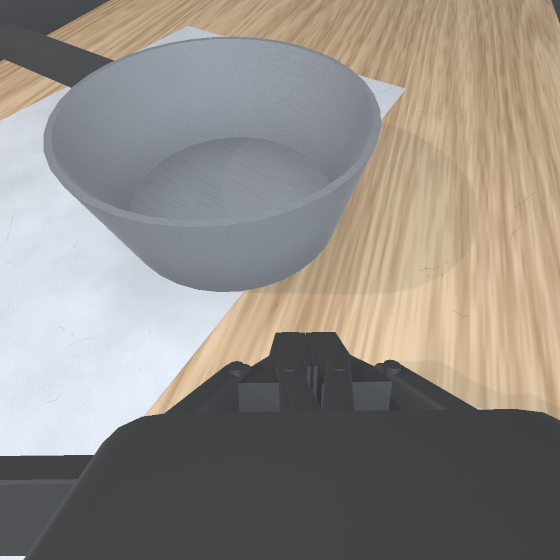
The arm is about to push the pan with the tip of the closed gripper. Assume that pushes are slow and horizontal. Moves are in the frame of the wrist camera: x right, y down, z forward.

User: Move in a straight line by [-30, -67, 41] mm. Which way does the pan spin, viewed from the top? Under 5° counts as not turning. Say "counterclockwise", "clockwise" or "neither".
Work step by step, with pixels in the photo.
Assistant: The push goes from [305, 352] to [239, 202].
In the photo, it goes mostly up.
The center of mass is at [221, 169]. Projected to the push's height, it's at [216, 145].
The push's line passes through the center of mass.
Pushing up, through the center of mass, slides it with almost no turn.
Answer: neither

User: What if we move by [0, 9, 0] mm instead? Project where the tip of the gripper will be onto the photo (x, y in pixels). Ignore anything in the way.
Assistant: [305, 375]

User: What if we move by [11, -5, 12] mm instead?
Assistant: [329, 333]

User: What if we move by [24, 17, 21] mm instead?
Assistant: [354, 380]

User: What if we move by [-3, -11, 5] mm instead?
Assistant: [296, 320]

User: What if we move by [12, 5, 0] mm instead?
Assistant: [336, 365]

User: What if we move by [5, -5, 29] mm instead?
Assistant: [309, 326]
